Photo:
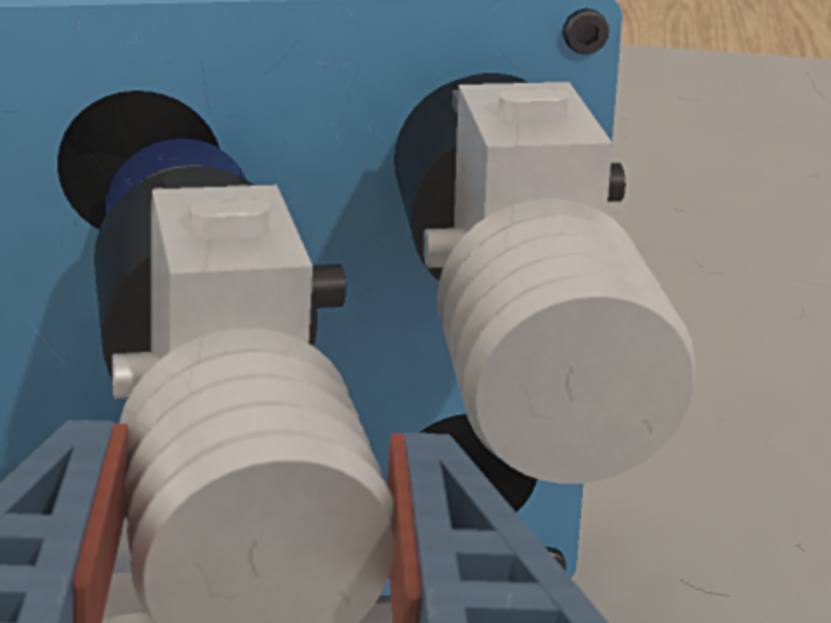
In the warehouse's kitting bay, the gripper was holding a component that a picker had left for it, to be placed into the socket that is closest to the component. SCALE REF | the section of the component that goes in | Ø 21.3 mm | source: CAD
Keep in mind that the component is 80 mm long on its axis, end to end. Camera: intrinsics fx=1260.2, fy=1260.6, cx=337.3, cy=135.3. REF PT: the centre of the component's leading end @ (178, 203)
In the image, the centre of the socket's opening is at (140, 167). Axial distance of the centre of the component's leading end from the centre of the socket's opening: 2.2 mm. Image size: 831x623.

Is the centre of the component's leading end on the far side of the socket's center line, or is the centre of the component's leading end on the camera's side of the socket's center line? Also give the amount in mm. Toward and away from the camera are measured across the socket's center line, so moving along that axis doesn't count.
4 mm to the far side
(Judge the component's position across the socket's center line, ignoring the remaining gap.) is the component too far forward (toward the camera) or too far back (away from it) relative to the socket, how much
too far back, 4 mm
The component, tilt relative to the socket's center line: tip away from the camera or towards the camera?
Away
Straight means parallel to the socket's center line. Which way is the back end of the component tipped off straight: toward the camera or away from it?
The back end is tipped toward the camera.
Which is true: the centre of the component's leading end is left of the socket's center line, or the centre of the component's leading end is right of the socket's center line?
Right
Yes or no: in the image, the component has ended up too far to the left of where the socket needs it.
No
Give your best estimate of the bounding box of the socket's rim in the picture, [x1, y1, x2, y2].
[57, 90, 222, 240]
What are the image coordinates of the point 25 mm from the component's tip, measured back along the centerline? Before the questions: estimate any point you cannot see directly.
(198, 282)
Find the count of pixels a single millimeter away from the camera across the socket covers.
6.2
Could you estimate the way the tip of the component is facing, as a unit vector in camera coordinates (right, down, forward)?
[-0.22, -0.36, 0.91]
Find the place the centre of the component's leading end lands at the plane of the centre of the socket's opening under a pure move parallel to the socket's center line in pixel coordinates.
(179, 197)
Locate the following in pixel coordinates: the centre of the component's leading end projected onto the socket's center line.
(139, 173)
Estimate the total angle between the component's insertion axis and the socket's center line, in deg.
8.7
